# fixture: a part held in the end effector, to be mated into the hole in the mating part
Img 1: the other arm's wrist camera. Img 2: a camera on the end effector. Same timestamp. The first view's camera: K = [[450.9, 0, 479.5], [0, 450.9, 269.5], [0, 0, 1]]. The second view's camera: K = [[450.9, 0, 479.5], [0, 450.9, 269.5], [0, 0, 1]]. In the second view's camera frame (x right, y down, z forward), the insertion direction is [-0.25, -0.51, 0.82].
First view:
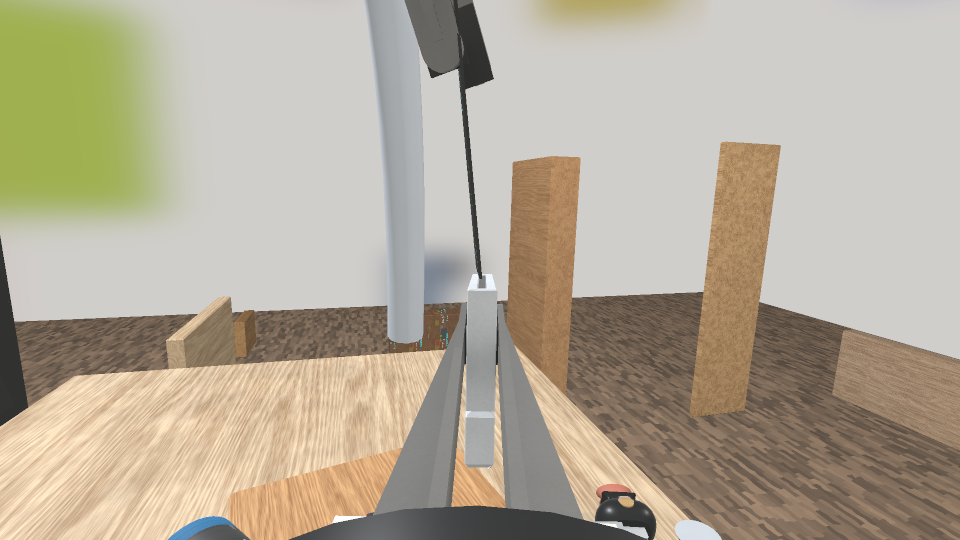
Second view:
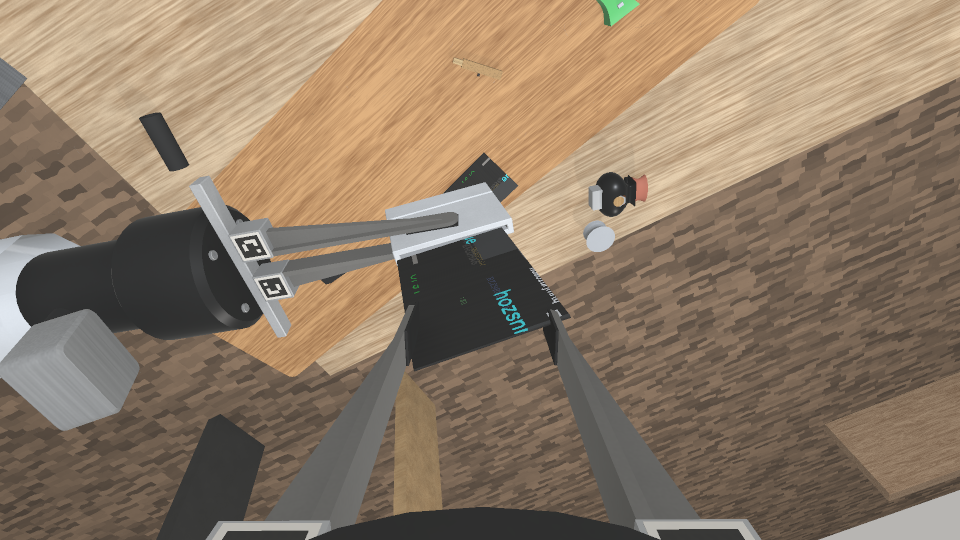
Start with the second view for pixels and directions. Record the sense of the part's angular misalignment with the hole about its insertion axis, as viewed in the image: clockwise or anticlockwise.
anticlockwise

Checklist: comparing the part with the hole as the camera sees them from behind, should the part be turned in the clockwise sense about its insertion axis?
Yes

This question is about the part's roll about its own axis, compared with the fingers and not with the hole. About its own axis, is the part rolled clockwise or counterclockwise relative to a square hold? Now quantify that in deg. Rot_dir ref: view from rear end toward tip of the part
counterclockwise, 13°

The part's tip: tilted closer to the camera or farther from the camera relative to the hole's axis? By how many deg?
farther, 6°

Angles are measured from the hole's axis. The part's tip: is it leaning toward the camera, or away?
away

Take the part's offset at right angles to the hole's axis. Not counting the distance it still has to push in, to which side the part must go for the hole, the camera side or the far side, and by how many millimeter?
To the far side, 1.8 mm.

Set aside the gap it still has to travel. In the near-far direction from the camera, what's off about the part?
It's too near the camera.
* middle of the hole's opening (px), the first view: (482, 280)
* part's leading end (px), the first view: (478, 272)
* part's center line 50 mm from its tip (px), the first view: (465, 125)
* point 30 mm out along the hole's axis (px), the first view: (484, 194)
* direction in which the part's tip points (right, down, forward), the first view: [0.09, 0.99, 0.07]
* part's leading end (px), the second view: (449, 244)
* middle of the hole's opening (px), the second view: (454, 242)
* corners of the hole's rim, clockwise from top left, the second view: (400, 255), (507, 225), (507, 229), (401, 259)
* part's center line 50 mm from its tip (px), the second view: (470, 291)
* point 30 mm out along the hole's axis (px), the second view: (468, 273)
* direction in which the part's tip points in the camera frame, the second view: [-0.22, -0.43, 0.88]
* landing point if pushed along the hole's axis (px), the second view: (448, 241)
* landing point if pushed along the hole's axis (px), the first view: (478, 280)
